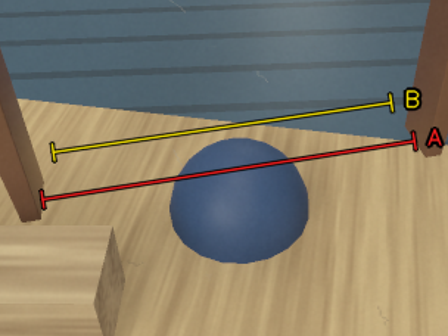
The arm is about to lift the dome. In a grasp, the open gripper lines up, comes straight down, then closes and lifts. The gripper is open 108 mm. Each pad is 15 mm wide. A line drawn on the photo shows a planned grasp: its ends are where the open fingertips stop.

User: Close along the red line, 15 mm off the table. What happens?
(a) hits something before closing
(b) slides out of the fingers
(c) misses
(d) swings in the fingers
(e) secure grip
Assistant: b
